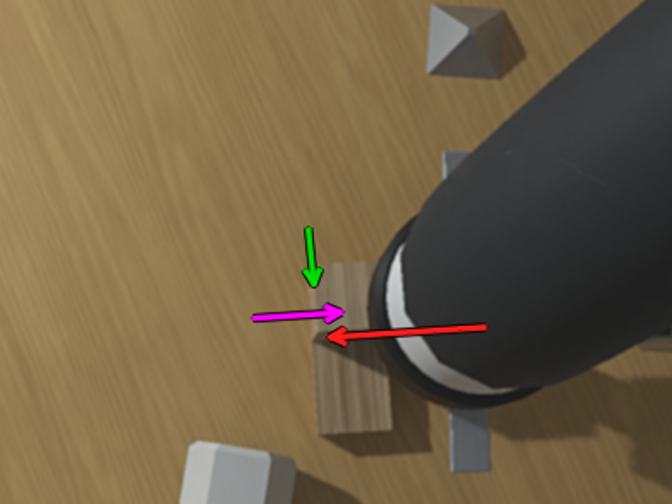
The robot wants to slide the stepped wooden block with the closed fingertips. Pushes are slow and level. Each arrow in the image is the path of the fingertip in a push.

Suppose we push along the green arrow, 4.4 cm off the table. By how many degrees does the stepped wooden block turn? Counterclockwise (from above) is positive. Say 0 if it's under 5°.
10

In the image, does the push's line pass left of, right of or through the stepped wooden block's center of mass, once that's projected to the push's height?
Left of it

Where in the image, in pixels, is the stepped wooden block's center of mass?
(349, 324)

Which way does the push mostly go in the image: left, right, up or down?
down

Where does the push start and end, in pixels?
From (308, 229) to (313, 284)
